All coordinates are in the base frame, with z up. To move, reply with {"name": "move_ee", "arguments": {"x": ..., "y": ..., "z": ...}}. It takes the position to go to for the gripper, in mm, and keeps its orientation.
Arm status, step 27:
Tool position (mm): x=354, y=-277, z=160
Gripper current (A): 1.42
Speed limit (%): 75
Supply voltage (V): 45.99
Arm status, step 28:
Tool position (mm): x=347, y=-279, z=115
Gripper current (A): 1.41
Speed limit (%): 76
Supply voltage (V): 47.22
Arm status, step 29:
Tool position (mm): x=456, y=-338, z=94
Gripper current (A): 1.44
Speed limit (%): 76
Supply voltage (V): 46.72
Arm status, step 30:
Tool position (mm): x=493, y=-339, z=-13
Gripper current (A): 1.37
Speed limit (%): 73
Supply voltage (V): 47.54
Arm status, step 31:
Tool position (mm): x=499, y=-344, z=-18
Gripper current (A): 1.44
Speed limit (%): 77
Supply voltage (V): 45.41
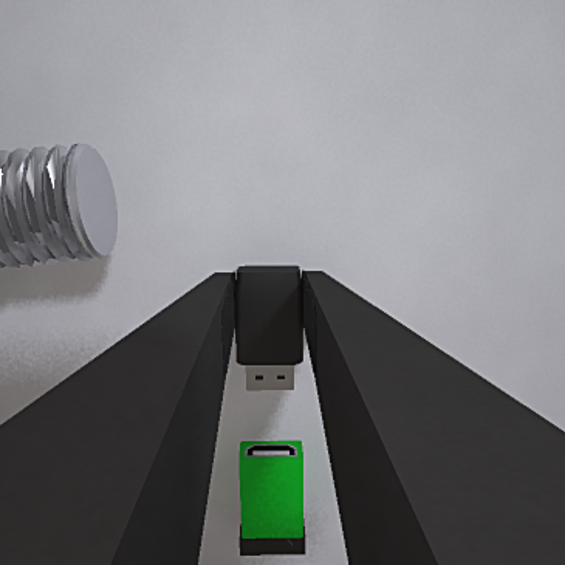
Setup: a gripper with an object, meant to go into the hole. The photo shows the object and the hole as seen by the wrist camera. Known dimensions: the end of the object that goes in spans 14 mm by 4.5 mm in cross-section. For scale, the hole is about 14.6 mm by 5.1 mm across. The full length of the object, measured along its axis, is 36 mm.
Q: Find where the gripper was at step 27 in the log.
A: x=354, y=-277, z=160
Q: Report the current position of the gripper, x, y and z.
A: x=499, y=-344, z=-18
